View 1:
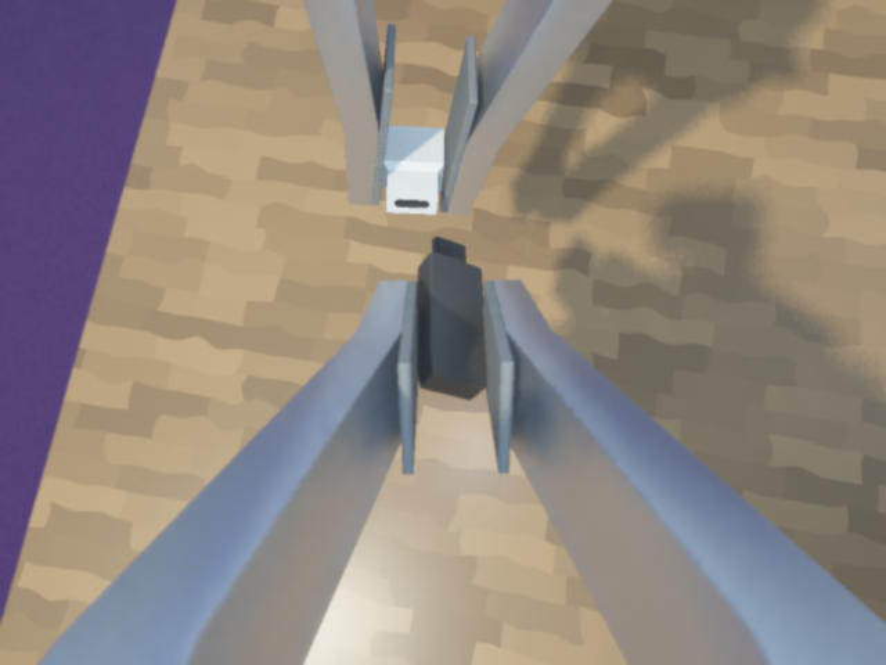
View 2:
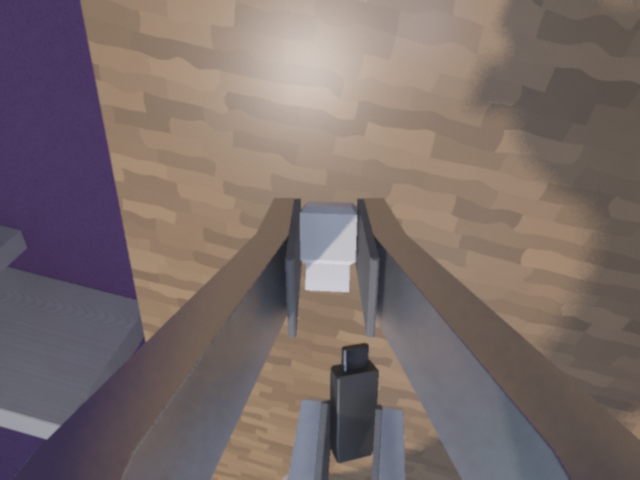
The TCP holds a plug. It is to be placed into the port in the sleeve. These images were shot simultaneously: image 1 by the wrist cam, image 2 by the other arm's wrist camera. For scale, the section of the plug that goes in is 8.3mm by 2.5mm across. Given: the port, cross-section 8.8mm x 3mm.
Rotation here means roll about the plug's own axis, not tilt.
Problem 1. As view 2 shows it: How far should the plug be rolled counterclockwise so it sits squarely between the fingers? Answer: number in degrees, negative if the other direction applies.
-28
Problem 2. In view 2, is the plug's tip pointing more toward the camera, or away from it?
Toward
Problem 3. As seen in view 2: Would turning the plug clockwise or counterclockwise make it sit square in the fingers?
Clockwise
